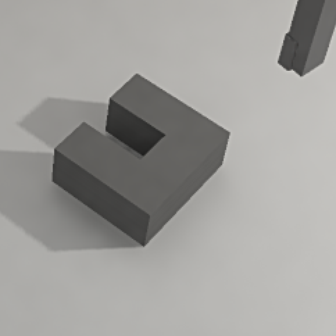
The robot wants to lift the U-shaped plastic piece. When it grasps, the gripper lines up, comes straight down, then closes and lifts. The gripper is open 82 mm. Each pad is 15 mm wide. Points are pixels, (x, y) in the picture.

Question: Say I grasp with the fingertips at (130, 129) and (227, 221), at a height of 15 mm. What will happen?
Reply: A finger hits the U-shaped plastic piece on the way in.
